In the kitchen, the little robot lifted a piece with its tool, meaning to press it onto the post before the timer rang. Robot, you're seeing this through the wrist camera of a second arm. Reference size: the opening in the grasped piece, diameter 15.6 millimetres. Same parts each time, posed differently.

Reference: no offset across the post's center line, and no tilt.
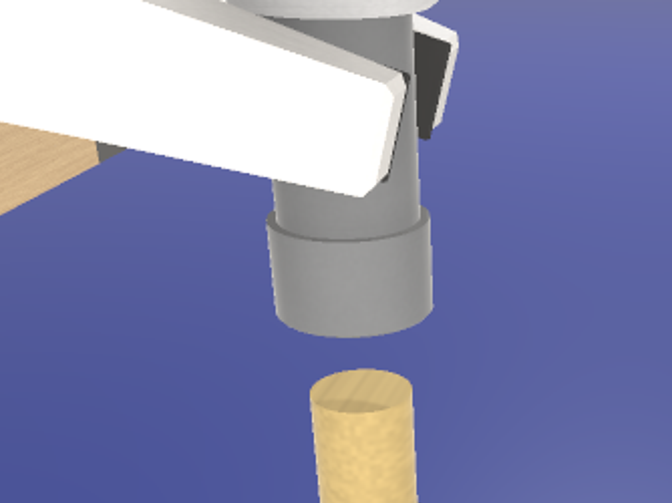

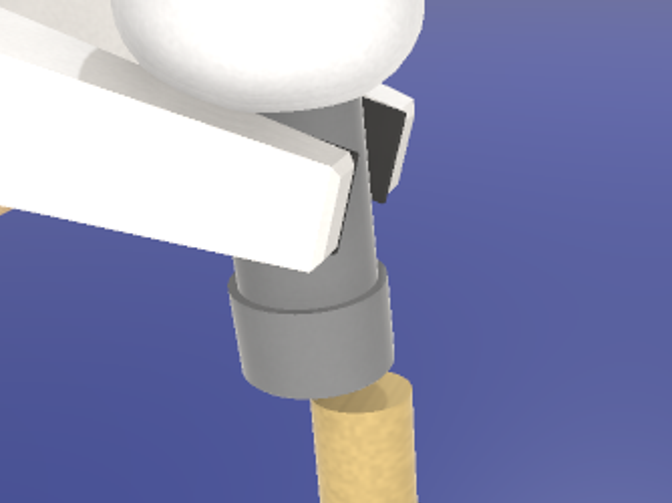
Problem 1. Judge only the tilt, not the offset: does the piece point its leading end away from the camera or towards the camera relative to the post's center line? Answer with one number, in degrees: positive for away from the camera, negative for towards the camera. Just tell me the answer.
+5
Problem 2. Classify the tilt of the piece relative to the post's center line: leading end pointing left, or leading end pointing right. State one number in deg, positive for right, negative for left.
+2
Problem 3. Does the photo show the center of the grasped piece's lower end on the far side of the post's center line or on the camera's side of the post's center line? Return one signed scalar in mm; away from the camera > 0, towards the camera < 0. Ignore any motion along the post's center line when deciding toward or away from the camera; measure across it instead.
+2.1
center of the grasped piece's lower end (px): (319, 361)

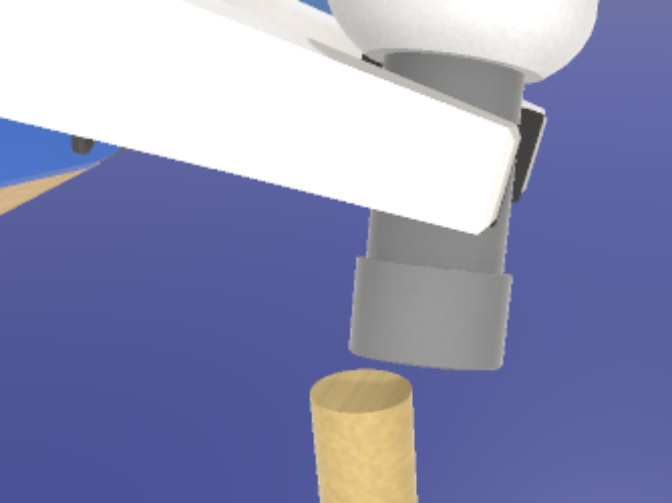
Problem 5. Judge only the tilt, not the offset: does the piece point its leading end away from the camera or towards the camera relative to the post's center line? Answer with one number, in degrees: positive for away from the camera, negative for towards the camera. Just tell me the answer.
-18
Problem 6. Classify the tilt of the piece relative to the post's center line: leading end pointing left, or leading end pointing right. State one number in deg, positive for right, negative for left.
-8
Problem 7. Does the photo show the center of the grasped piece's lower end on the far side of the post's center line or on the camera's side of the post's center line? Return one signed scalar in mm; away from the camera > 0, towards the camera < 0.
-2.9
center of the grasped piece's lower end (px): (425, 358)

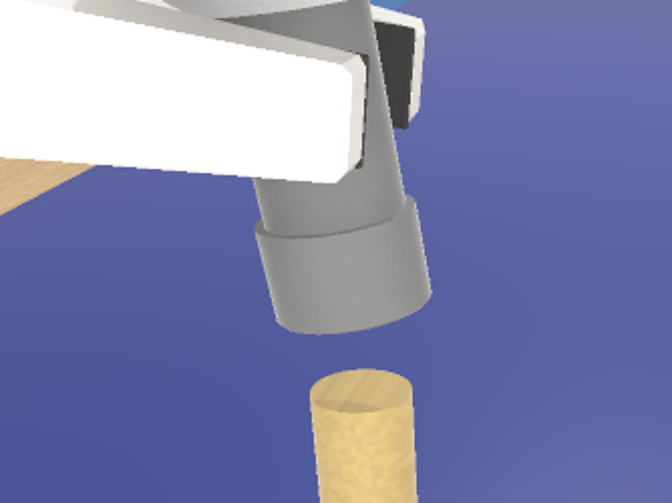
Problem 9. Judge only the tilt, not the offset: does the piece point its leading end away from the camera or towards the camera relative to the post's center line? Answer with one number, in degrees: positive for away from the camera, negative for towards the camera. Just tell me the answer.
-3
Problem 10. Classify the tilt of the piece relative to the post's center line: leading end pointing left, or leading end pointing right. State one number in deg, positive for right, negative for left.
+7
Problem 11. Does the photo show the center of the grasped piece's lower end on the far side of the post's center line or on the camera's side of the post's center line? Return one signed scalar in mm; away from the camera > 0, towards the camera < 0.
-0.2
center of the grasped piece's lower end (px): (354, 305)

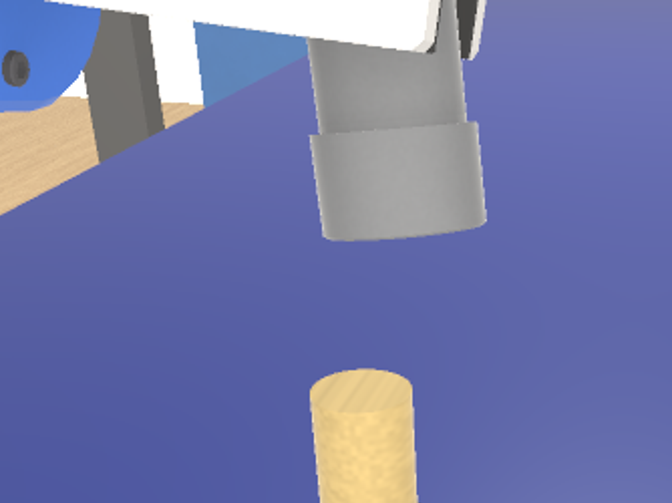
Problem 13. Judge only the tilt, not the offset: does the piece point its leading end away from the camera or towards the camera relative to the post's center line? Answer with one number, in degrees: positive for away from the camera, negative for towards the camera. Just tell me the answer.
-13
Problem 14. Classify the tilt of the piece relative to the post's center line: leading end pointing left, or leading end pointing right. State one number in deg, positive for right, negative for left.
+4
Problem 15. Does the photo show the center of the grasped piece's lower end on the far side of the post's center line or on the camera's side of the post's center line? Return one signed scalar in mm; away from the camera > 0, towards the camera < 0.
-2.6
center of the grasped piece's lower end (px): (405, 230)

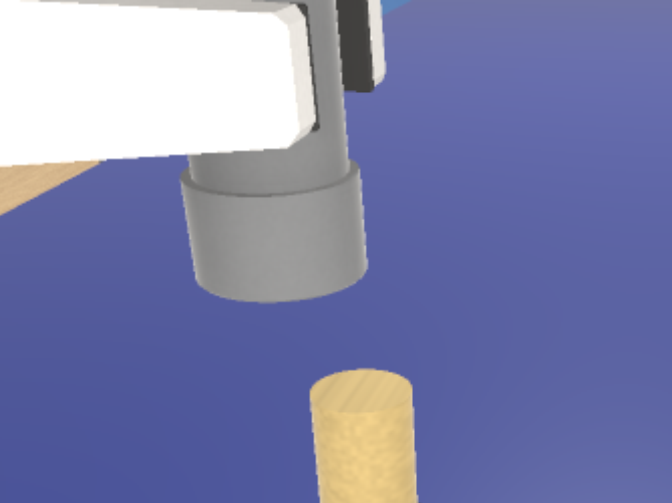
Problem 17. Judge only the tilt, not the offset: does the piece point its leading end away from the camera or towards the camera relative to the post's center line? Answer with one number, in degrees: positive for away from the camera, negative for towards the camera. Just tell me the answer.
0
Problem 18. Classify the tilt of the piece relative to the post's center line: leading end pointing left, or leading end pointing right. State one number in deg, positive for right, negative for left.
+1
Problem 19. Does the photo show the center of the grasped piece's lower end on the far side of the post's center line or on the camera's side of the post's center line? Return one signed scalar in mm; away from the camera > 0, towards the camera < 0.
-6.9
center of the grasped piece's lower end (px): (282, 272)

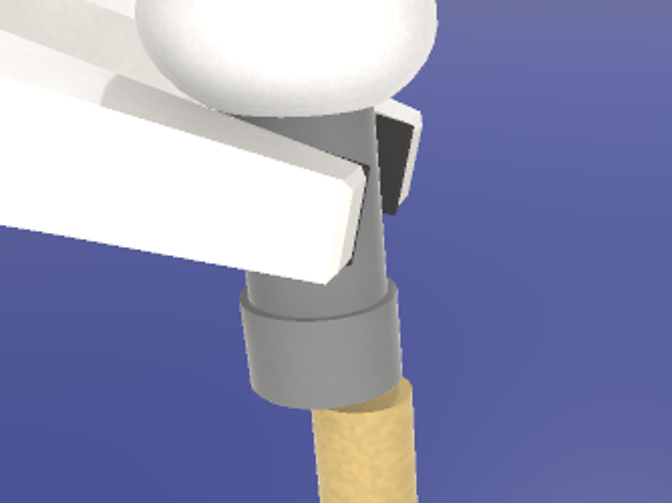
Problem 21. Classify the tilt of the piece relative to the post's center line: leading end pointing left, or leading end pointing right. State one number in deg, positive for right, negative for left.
+1
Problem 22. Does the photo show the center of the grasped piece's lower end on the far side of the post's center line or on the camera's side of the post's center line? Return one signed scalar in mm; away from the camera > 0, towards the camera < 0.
+1.9
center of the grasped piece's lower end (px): (327, 377)

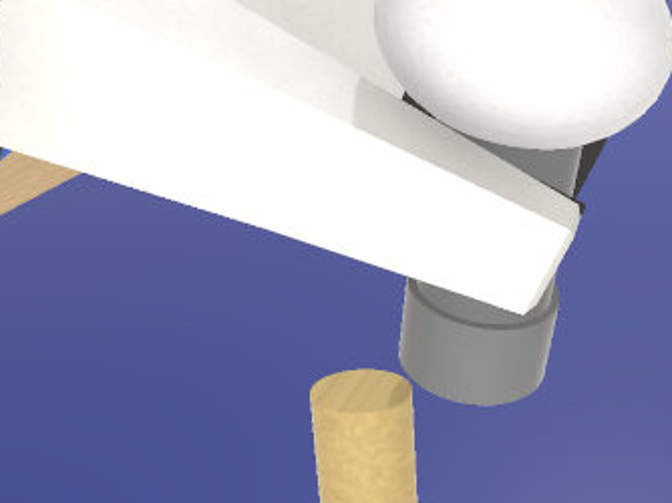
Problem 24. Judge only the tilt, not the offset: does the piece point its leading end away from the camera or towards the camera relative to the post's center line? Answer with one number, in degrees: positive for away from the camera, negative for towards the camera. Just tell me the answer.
+11
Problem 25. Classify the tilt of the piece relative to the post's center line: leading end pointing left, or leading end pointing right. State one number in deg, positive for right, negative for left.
-8
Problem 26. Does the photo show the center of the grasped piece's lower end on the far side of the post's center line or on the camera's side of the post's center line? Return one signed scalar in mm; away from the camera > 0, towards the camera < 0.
+3.0
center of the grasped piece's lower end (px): (471, 361)
